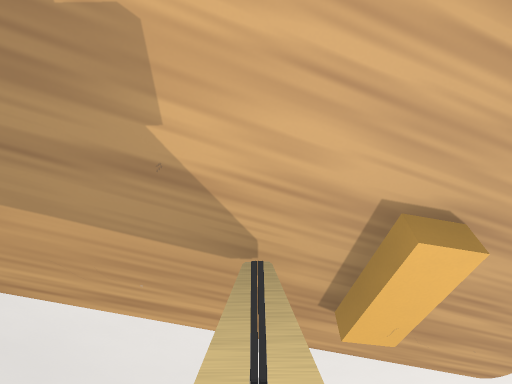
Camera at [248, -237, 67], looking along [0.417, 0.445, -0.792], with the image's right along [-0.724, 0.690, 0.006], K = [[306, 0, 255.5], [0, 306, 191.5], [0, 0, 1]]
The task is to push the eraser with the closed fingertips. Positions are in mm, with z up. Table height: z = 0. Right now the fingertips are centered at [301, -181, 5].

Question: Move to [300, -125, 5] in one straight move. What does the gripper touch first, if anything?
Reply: The eraser

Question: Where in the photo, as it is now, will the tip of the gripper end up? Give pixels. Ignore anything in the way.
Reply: [357, 332]

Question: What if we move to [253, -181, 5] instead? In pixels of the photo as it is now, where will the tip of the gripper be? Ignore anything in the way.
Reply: [400, 181]

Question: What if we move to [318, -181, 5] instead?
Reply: [221, 290]
